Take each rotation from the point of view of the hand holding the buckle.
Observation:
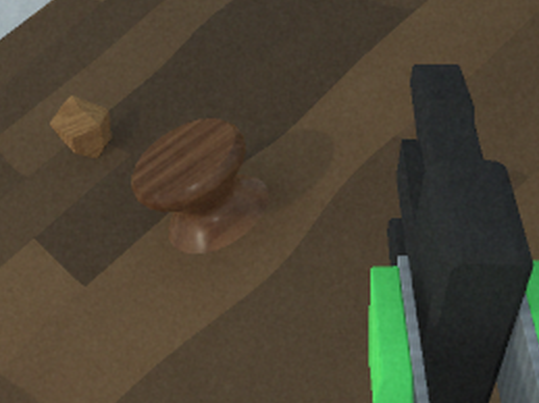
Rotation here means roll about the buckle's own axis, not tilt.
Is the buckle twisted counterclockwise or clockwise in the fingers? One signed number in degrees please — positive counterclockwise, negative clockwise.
-5
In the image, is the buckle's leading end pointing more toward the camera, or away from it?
away
